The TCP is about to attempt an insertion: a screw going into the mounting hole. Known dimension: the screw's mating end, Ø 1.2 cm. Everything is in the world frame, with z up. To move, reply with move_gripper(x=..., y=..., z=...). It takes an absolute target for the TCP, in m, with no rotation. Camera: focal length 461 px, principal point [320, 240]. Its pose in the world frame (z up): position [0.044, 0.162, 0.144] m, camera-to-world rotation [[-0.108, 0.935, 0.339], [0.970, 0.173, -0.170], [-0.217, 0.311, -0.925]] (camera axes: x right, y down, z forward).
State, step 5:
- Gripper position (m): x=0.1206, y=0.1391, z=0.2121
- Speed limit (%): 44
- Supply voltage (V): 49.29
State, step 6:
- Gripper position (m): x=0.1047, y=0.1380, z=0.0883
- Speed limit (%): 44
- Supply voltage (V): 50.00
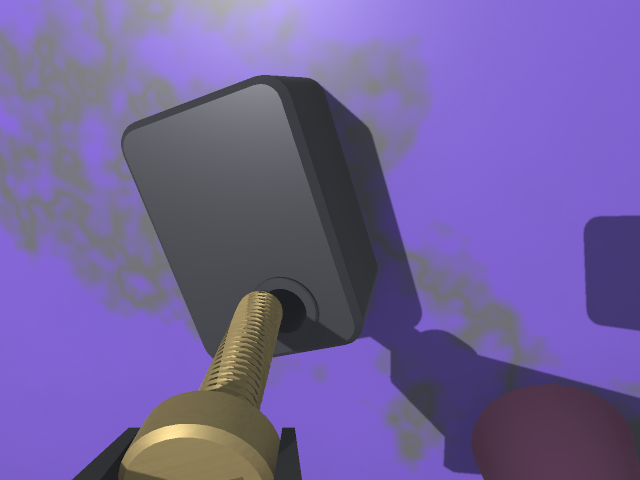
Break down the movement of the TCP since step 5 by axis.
x=-0.0159, y=-0.0011, z=-0.1238

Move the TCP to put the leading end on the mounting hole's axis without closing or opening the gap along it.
move_gripper(x=0.1043, y=0.1436, z=0.0883)
